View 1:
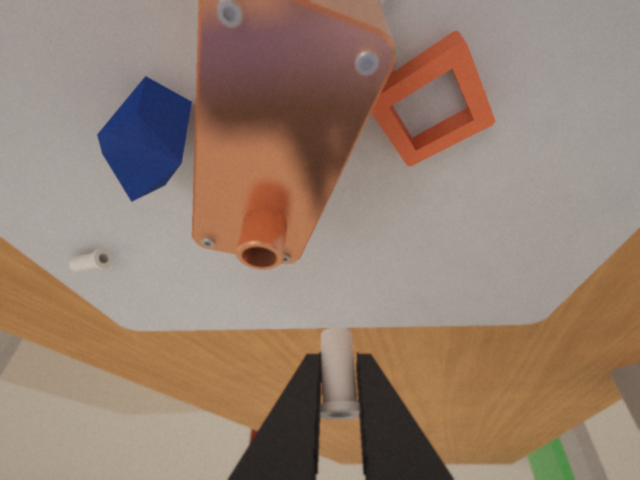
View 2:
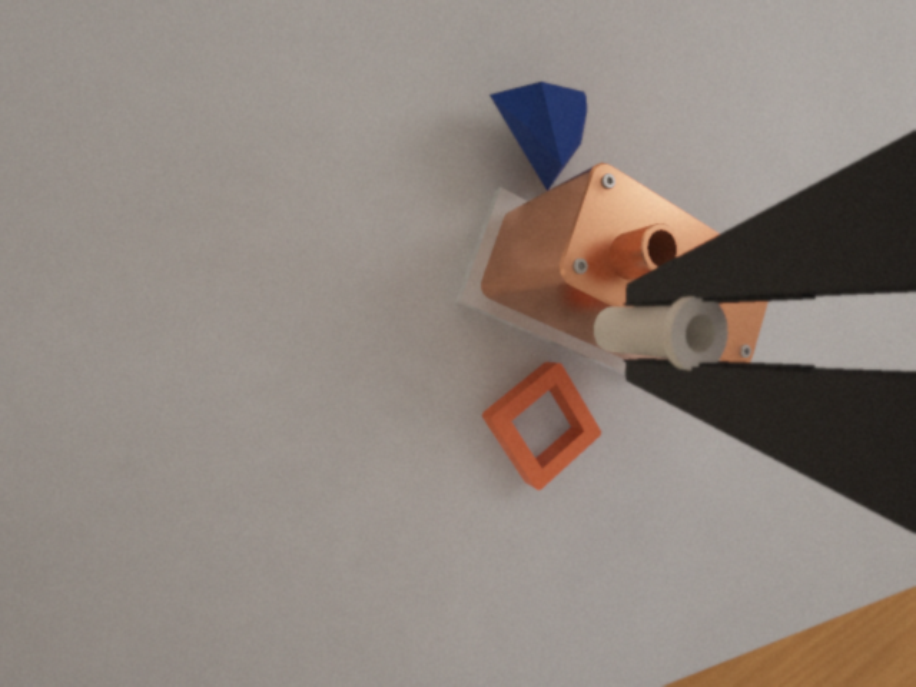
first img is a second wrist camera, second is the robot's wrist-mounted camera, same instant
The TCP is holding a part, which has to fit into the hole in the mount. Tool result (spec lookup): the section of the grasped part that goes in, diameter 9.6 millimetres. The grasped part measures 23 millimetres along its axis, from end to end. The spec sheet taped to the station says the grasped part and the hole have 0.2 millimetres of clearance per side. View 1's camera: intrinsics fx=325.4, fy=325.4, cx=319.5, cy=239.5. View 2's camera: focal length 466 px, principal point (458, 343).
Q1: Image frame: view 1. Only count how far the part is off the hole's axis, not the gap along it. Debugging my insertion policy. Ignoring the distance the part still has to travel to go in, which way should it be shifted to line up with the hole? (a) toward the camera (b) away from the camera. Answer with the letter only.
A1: a

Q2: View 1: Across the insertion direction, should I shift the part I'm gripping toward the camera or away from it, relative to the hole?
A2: I should shift it toward the camera.
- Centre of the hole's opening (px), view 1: (259, 257)
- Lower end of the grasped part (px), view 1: (336, 334)
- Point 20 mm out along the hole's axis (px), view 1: (248, 325)
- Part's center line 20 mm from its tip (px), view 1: (339, 403)
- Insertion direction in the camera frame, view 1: [0.02, -0.78, 0.63]
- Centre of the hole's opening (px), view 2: (662, 248)
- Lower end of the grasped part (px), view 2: (612, 329)
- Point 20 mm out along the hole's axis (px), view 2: (732, 233)
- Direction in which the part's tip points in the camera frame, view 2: [-0.36, -0.06, 0.93]
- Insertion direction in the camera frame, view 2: [-0.35, -0.02, 0.93]
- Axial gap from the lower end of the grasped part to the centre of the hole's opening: 12 mm
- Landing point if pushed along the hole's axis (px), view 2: (579, 329)
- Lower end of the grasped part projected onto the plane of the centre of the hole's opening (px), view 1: (335, 300)
